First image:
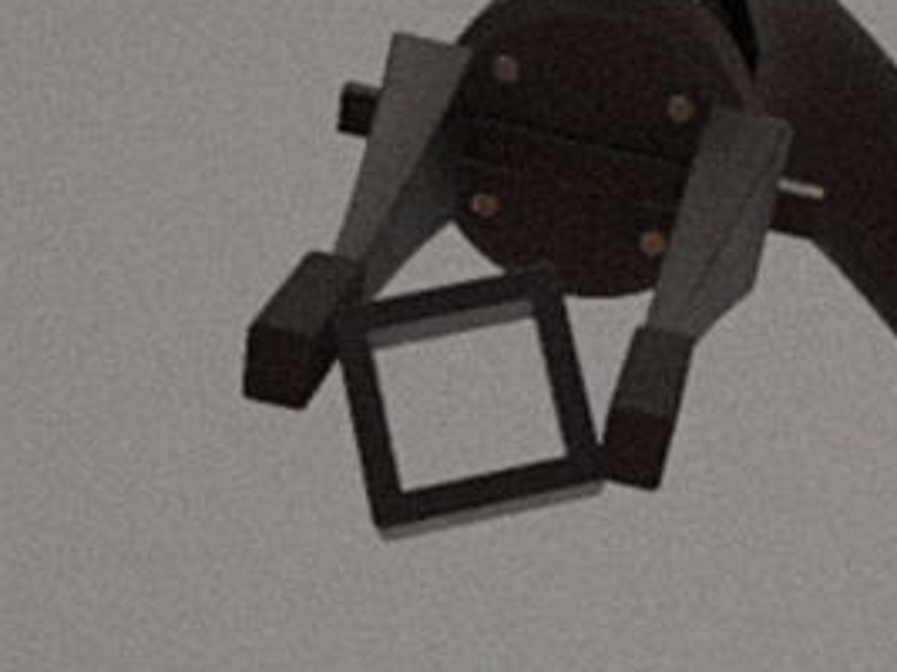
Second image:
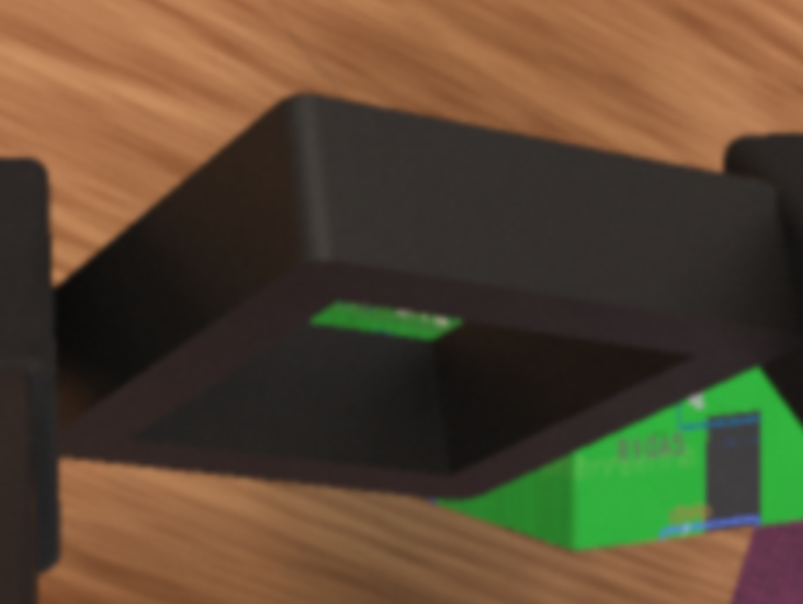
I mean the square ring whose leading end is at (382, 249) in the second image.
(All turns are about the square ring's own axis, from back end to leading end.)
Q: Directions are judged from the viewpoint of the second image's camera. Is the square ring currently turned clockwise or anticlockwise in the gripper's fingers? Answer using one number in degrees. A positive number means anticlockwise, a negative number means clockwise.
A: -26
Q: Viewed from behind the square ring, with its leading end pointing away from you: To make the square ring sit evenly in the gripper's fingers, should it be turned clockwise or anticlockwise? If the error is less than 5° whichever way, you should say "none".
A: Anticlockwise
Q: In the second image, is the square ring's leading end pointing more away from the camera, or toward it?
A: Away
